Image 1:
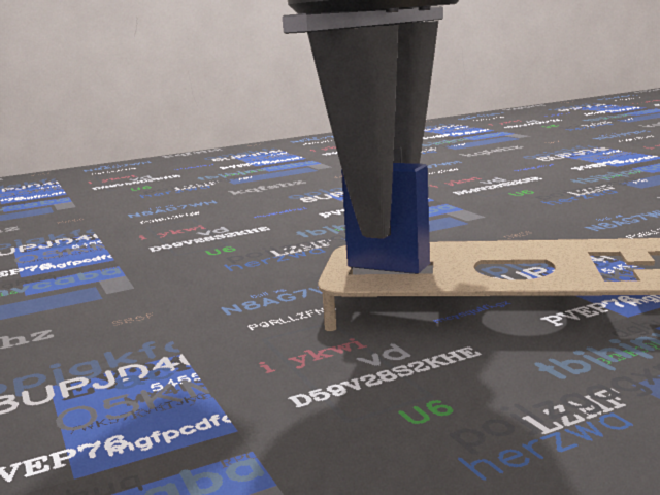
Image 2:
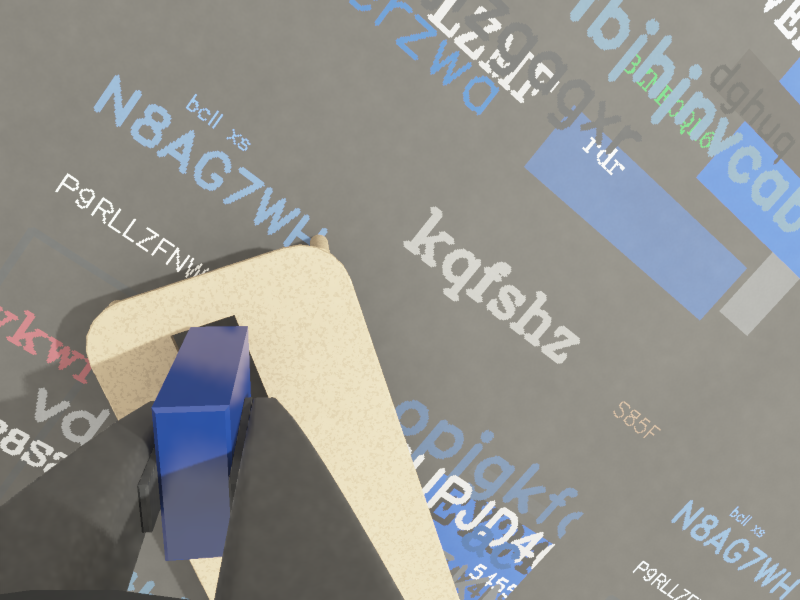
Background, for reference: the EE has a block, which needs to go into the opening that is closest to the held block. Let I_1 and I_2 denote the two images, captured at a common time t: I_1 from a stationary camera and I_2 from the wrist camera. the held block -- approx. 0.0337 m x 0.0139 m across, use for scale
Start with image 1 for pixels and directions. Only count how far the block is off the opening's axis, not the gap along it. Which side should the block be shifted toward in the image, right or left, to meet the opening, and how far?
Right, 1 mm
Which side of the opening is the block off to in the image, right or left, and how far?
Left, 1 mm
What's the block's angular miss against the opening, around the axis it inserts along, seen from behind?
18.6 degrees clockwise
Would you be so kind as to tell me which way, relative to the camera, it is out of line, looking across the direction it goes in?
Toward the camera
